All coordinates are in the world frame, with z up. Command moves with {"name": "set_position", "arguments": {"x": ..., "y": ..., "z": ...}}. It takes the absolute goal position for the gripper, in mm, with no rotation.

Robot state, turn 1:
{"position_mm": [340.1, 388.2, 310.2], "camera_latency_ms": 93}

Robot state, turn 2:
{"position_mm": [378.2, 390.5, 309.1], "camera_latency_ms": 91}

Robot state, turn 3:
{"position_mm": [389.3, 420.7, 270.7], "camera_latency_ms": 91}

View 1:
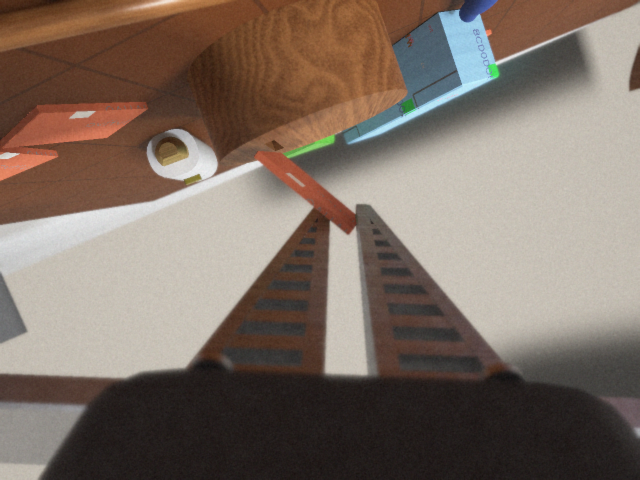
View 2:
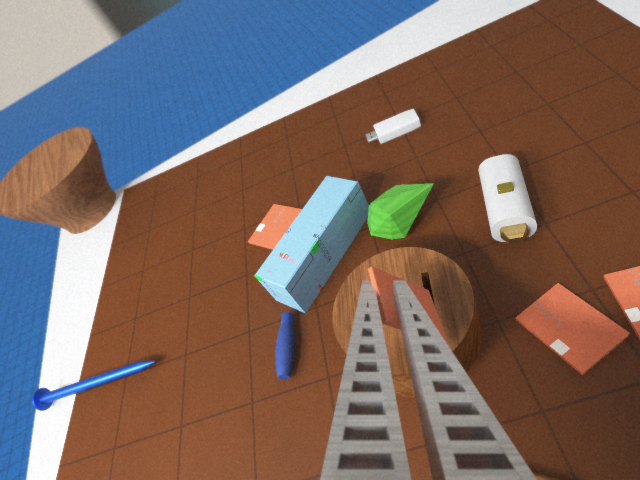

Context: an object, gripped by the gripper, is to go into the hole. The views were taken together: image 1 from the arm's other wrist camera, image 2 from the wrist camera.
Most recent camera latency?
91 ms
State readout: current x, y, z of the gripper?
[389.3, 420.7, 270.7]
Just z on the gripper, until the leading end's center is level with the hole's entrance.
{"name": "set_position", "arguments": {"x": 389.3, "y": 420.7, "z": 267.8}}
